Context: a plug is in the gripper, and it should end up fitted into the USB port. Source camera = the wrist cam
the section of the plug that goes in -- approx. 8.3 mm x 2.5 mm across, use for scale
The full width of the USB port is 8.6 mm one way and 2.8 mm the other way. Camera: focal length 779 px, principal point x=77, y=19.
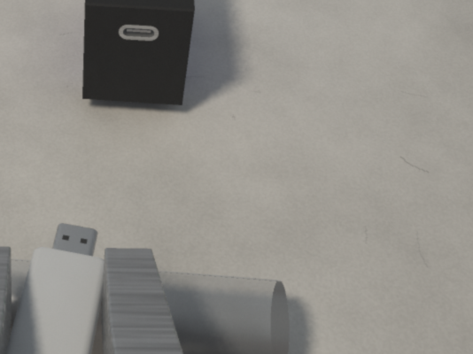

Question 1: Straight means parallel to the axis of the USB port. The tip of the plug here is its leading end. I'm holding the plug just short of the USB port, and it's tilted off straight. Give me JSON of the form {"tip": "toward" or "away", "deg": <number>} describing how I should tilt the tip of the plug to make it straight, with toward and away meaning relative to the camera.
{"tip": "away", "deg": 5}
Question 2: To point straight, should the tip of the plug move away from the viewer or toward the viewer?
away
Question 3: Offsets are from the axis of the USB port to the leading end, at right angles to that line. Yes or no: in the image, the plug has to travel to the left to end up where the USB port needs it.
No
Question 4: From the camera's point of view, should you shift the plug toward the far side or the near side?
The far side
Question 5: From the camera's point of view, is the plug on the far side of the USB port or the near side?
The near side
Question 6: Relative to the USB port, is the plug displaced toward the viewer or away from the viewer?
Toward the viewer
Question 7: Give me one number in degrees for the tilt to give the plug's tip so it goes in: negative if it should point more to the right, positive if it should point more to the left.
+7°
